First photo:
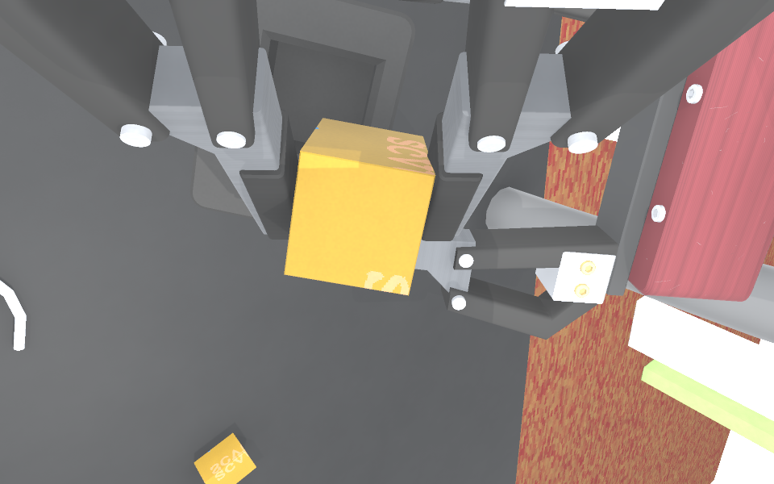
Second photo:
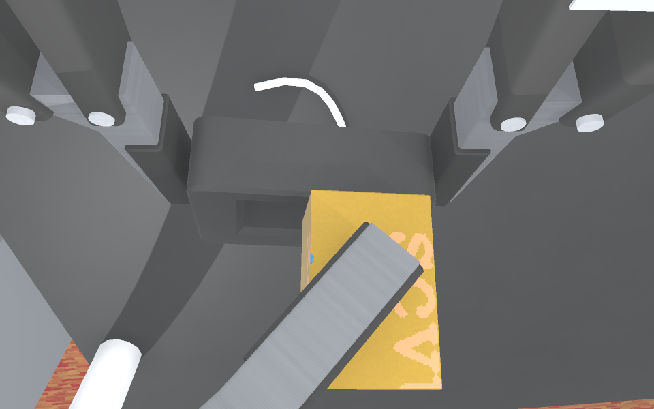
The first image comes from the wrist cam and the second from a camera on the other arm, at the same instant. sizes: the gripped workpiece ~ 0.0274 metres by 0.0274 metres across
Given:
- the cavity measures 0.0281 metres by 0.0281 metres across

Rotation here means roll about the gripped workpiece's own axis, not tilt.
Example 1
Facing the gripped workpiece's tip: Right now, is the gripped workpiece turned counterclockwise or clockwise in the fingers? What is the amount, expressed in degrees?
counterclockwise, 9°
